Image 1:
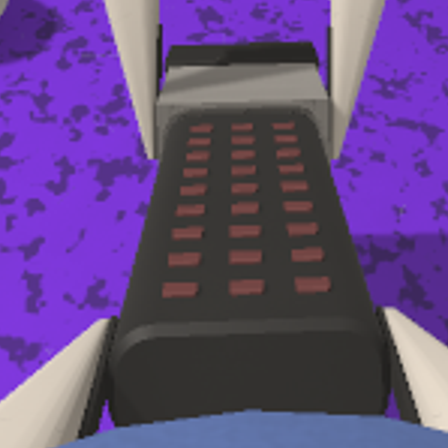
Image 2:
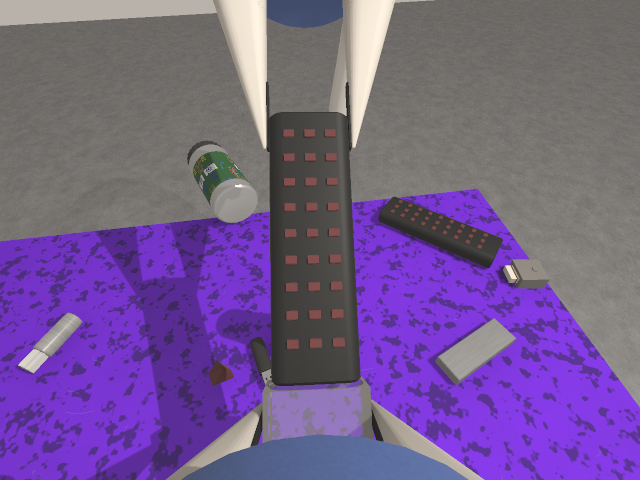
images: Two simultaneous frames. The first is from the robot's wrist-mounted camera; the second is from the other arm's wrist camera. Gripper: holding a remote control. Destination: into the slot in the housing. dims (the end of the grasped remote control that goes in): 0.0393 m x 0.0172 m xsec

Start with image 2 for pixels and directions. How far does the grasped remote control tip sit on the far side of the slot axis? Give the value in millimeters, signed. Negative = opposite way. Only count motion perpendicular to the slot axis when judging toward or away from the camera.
0.0
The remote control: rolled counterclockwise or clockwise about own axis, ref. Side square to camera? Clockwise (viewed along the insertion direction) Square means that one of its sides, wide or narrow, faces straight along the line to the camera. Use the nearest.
counterclockwise
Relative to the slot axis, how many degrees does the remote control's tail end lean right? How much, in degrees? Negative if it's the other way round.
0
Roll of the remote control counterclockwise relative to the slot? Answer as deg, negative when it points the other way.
0
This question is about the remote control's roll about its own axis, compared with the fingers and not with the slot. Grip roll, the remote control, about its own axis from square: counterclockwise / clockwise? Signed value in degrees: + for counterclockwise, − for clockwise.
0
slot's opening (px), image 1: (244, 145)
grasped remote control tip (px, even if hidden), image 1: (242, 146)
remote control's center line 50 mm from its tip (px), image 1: (244, 209)
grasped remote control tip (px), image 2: (316, 380)
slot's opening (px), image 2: (315, 383)
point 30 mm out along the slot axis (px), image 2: (313, 314)
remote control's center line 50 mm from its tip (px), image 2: (312, 267)
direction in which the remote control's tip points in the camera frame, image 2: [0.03, 0.98, -0.17]
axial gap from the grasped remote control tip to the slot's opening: 1.1 mm
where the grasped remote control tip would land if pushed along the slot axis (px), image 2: (316, 383)
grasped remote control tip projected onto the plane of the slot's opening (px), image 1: (242, 144)
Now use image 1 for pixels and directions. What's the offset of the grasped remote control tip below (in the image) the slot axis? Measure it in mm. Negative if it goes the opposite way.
0.0
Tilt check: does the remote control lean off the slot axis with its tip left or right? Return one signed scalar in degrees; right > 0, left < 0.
0
